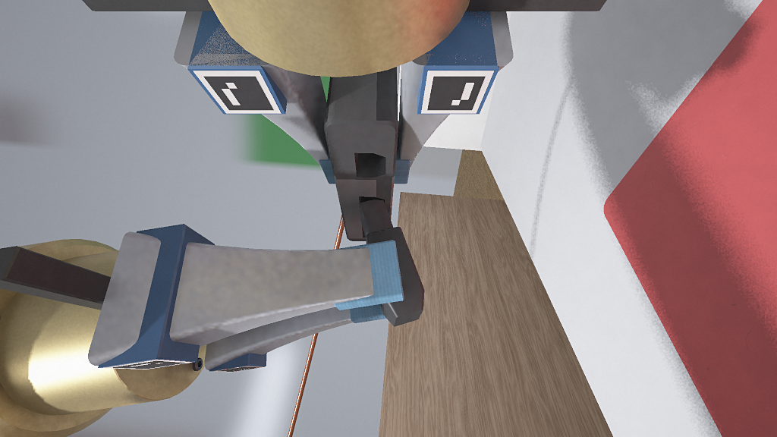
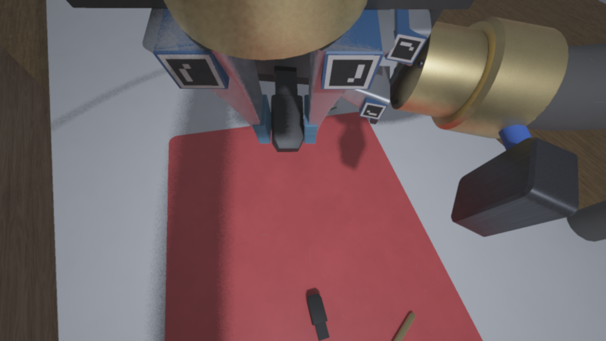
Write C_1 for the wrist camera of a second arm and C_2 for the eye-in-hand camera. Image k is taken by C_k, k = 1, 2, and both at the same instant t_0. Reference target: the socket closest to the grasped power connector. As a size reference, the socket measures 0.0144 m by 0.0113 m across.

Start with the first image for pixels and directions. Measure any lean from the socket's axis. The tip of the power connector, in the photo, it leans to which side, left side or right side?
left
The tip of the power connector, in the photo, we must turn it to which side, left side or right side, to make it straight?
right
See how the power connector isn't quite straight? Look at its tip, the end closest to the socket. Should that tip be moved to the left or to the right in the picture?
Right
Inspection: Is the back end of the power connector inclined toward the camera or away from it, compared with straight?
The back end is inclined 5° toward the camera.
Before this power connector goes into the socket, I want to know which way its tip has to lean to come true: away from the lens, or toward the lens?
Toward the lens
